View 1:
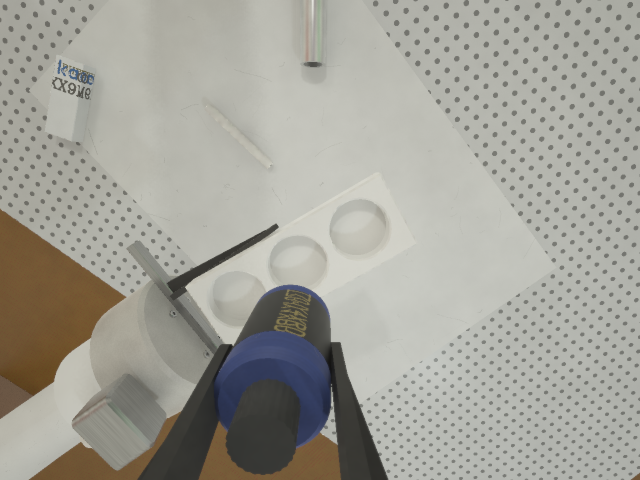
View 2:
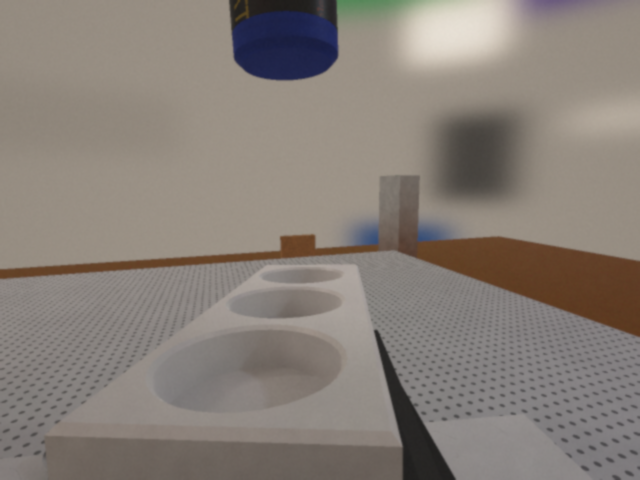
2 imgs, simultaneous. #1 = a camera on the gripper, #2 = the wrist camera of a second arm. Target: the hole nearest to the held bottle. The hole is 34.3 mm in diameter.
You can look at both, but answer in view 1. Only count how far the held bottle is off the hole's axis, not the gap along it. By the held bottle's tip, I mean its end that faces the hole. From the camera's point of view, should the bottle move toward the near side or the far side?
Toward the near side.

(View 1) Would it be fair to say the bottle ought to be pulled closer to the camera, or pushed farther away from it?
pulled

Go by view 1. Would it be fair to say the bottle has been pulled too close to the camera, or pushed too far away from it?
pushed

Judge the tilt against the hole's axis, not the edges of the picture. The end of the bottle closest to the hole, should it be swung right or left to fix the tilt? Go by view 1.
It should be swung left.
